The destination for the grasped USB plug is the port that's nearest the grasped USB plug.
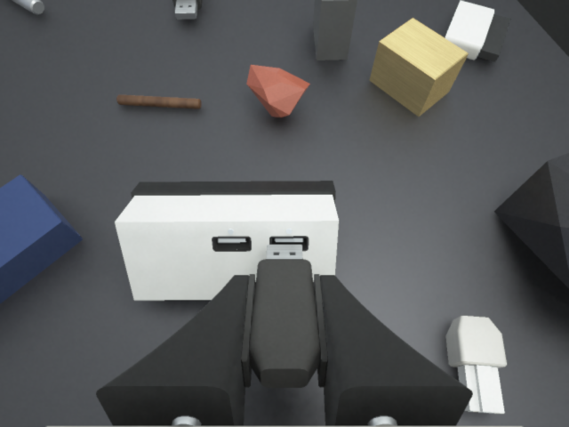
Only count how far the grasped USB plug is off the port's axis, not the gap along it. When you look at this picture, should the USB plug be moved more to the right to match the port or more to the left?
right
